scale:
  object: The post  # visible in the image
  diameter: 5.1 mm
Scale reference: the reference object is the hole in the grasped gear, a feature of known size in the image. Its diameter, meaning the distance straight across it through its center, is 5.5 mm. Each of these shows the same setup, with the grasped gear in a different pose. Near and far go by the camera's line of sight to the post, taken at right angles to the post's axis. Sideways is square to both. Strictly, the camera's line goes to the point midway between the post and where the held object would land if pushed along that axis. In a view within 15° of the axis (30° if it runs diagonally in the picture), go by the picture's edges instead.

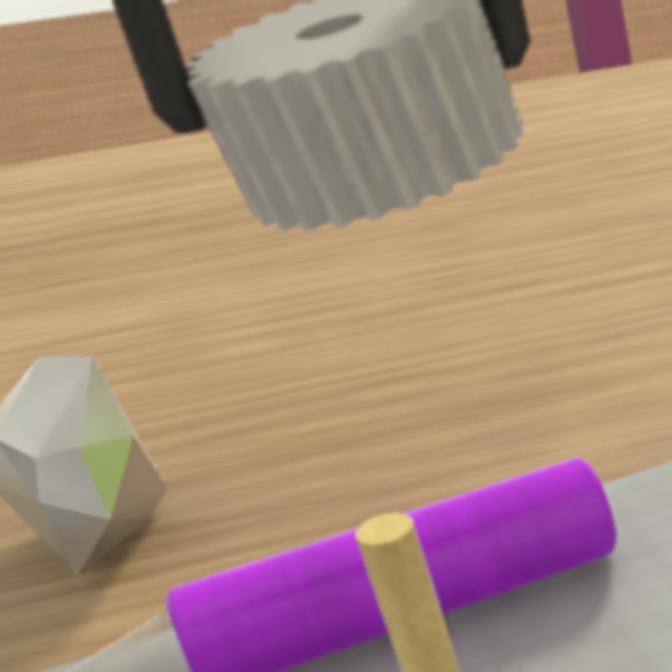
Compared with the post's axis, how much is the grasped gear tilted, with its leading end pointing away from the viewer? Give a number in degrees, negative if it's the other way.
1
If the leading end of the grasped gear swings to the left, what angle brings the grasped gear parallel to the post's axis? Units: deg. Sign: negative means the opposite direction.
8
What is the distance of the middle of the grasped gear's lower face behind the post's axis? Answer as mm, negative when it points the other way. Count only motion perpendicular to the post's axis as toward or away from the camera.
5
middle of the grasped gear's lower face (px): (390, 166)

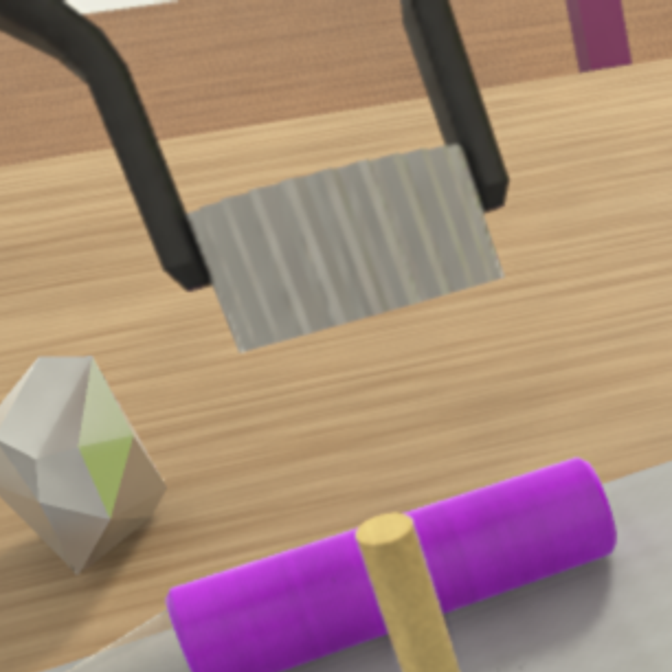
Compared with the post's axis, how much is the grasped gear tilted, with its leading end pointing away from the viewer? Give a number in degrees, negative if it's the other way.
-21
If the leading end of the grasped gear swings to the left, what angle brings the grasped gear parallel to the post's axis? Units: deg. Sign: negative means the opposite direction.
3
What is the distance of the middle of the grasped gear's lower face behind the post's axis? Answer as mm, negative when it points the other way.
6
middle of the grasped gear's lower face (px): (375, 314)

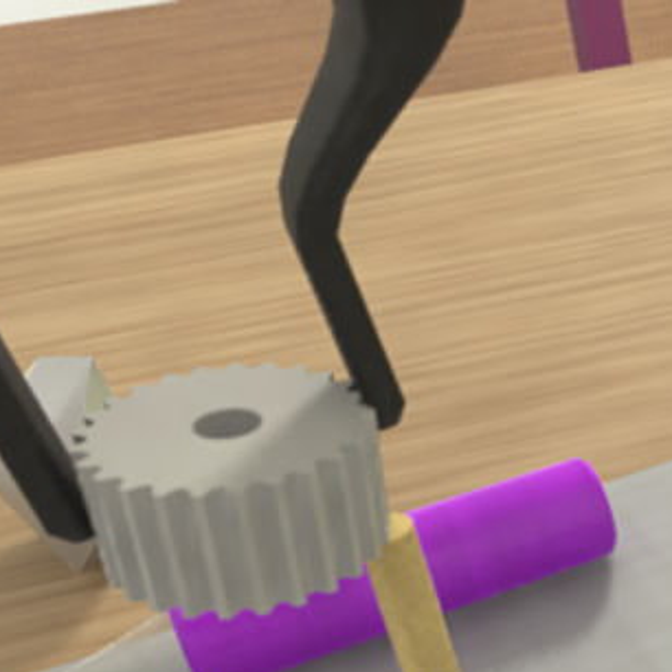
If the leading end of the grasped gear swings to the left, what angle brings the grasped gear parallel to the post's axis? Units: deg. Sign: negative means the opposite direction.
-8
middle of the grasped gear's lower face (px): (252, 540)

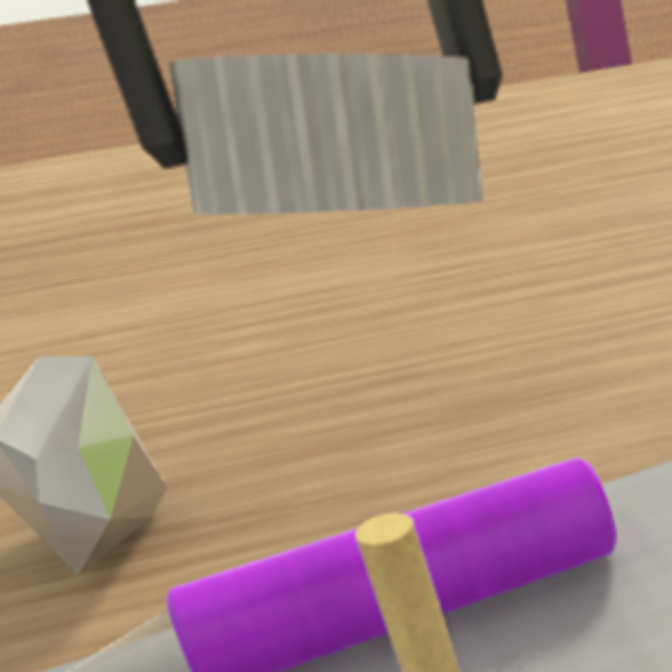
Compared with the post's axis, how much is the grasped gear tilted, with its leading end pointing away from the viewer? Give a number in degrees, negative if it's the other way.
-15
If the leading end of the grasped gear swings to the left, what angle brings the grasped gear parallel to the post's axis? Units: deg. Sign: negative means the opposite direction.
-9
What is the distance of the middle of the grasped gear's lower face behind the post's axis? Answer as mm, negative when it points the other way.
8
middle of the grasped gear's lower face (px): (343, 206)

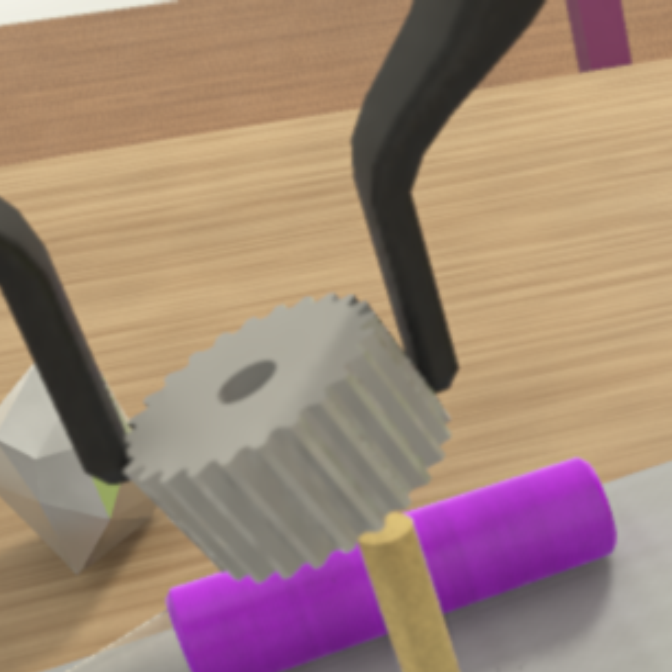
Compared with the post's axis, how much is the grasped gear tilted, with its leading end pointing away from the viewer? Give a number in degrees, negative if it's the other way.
2
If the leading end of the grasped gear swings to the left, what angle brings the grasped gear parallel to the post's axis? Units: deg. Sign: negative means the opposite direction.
18
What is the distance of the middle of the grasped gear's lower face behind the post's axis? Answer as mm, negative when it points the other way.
-1
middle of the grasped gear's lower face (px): (332, 482)
